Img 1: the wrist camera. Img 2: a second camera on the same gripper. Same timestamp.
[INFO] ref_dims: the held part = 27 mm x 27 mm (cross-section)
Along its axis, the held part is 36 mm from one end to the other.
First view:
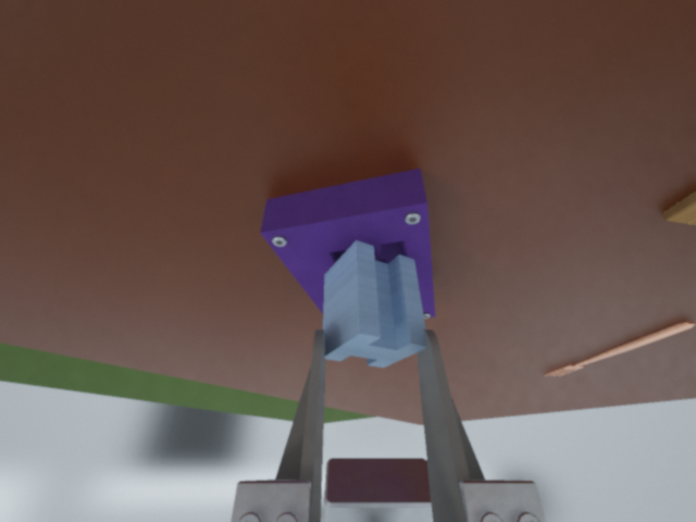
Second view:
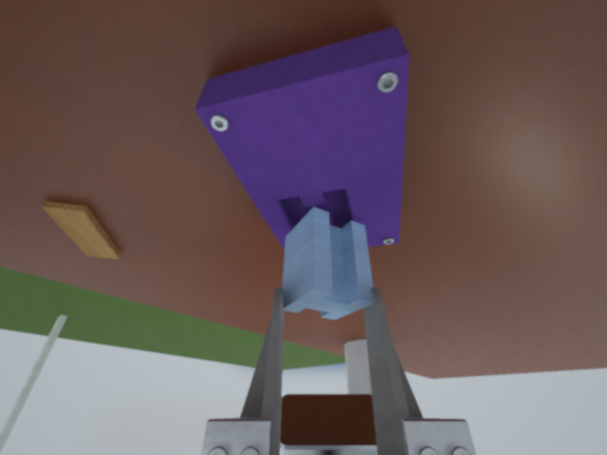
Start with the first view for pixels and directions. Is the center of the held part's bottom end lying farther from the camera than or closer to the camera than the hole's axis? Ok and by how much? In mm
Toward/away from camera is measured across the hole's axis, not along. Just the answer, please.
6.5 mm closer
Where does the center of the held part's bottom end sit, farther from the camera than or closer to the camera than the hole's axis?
closer
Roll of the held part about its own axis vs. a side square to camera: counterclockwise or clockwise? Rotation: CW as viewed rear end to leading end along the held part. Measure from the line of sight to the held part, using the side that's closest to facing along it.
clockwise
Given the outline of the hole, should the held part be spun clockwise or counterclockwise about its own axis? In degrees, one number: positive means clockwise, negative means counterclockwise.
-43
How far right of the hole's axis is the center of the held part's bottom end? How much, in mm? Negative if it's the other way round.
-2.2
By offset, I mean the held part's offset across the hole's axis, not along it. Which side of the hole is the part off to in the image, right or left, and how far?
Left, 2.2 mm
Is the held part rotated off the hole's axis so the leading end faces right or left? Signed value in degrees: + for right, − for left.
-1
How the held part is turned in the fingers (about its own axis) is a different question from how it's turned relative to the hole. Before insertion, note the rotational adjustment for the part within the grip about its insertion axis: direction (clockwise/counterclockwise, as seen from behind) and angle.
Counterclockwise, 29°
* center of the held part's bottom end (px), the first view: (368,267)
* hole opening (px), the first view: (373,267)
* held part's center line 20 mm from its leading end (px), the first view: (370,311)
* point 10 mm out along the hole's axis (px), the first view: (374,287)
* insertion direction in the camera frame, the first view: [-0.01, -0.83, 0.56]
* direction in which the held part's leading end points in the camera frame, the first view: [-0.01, -0.82, 0.57]
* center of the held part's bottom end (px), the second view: (323,231)
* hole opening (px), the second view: (318,215)
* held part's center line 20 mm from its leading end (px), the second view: (325,270)
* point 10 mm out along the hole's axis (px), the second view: (318,234)
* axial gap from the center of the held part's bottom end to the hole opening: 4.3 mm
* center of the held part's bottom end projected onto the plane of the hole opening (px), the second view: (323,223)
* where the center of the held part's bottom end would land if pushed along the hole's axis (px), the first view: (367,259)
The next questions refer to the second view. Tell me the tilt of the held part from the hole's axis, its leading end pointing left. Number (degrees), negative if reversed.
-1
